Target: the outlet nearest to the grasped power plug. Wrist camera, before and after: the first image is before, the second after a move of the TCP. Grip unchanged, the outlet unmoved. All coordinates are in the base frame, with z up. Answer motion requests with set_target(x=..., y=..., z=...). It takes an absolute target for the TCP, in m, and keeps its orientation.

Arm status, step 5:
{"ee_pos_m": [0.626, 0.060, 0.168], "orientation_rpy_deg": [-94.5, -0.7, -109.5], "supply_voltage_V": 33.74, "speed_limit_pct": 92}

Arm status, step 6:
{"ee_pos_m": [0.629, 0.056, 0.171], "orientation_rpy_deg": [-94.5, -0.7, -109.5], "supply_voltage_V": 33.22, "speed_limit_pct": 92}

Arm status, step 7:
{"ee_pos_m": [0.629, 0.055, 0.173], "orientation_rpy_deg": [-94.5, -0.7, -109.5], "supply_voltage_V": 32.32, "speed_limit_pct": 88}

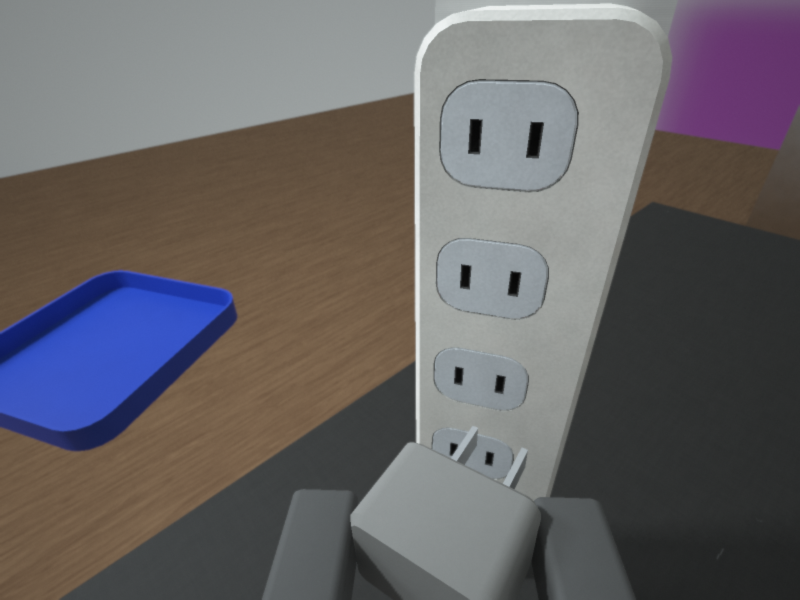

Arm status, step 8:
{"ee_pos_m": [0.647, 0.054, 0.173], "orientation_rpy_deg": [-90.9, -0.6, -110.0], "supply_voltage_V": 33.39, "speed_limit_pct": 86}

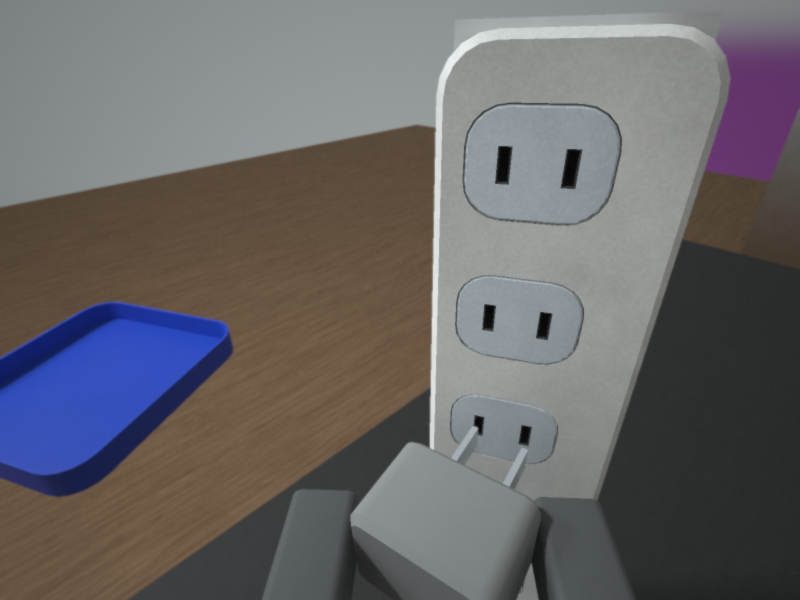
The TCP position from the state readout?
[0.647, 0.054, 0.173]

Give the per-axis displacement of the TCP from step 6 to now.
[0.018, -0.002, 0.002]
